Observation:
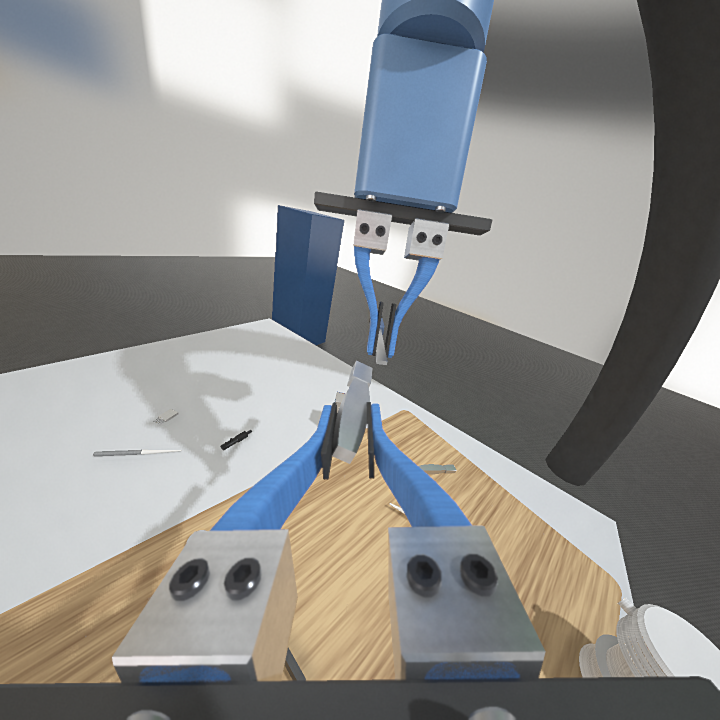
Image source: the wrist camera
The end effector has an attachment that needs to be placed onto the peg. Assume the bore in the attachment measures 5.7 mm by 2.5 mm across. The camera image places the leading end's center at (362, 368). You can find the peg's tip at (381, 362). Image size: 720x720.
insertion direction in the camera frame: [0.02, -0.35, 0.94]
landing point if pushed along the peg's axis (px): (362, 368)
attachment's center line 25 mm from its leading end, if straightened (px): (361, 393)

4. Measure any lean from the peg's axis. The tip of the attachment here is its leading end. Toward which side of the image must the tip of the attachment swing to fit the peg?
Left

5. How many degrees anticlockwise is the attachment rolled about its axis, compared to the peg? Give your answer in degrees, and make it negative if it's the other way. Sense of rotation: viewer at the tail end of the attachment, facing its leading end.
-17.0

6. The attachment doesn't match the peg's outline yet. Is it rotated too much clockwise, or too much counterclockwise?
It's rotated too much clockwise.

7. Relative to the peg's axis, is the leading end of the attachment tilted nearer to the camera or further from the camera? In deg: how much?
1.8 deg nearer

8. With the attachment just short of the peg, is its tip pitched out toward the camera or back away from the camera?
Out toward the camera

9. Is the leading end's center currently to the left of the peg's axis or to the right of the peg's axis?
left

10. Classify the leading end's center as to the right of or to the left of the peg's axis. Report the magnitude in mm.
10 mm left

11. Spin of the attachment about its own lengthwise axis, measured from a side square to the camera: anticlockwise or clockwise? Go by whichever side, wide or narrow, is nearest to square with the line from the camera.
clockwise

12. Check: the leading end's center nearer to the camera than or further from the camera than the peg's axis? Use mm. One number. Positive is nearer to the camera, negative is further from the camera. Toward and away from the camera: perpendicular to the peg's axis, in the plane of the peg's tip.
-3

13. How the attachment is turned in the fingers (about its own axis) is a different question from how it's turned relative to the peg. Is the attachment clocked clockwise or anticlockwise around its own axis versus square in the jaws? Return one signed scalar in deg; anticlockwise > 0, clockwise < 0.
-26.8
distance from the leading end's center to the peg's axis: 11 mm
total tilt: 5.1 deg
